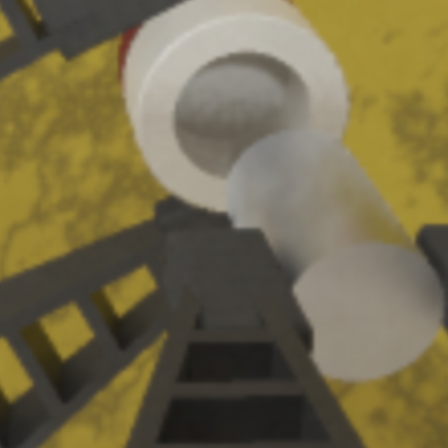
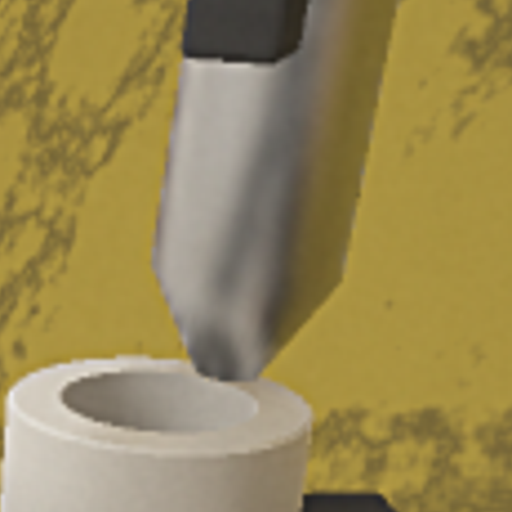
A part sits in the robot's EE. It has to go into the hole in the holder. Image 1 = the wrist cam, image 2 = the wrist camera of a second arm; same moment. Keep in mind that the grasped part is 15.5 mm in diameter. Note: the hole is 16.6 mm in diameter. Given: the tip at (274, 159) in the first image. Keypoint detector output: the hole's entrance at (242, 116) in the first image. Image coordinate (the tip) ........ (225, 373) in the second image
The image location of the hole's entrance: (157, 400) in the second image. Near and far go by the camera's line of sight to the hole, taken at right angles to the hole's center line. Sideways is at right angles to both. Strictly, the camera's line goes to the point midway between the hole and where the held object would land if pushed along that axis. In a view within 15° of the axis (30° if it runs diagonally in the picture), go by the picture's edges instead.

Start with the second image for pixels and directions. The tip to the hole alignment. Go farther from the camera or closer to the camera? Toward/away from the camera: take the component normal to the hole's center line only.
closer

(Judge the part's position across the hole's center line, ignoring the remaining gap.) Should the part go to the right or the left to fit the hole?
It should go to the left.

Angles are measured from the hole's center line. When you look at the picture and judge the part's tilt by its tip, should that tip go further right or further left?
The tip should go further right.

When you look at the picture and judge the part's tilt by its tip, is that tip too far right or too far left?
The tip is too far left.

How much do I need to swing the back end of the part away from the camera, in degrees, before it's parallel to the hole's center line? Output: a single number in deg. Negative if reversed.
-2

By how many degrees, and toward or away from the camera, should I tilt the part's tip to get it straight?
2 degrees, away from the camera.
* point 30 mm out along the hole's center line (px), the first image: (290, 210)
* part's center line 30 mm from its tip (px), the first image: (340, 272)
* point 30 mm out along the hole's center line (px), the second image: (193, 49)
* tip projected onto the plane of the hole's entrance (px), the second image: (223, 394)
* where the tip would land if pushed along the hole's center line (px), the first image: (271, 153)

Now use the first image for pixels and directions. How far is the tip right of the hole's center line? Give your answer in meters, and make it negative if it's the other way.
0.001

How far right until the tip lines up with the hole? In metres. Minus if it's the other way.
-0.001
